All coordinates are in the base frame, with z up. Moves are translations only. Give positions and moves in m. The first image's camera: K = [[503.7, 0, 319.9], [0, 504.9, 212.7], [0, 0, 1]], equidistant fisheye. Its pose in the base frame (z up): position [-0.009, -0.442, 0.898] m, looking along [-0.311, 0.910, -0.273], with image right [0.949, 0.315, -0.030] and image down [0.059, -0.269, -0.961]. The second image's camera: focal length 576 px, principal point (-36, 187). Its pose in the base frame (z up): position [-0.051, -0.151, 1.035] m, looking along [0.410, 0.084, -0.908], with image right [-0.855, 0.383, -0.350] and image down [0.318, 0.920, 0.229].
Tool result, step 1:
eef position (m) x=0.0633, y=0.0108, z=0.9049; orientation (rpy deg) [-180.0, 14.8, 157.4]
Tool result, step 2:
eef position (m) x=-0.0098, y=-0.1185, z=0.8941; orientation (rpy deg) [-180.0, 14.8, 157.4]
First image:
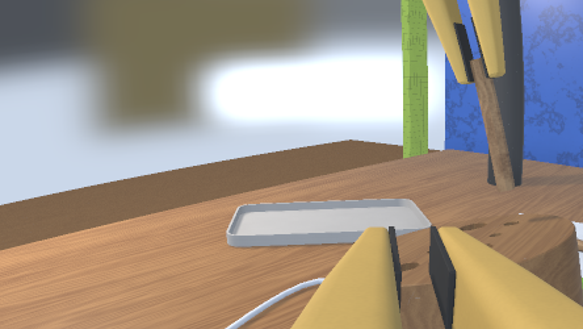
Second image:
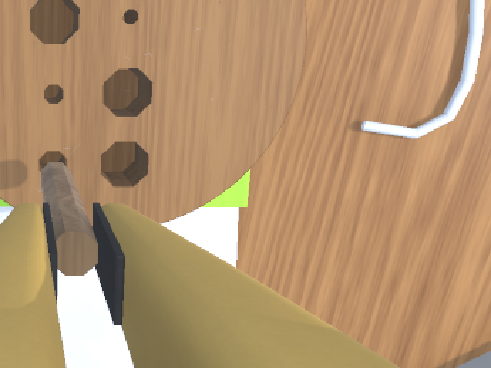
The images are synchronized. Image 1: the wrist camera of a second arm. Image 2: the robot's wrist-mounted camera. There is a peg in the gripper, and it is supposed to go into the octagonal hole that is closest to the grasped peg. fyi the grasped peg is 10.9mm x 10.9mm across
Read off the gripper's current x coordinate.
-0.0098 m
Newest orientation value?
[-180.0, 14.8, 157.4]
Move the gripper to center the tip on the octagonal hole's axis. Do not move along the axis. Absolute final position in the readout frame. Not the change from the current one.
x=-0.0098, y=-0.1185, z=0.8941
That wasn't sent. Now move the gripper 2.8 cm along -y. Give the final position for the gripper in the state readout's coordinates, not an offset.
x=-0.0098, y=-0.1465, z=0.8941
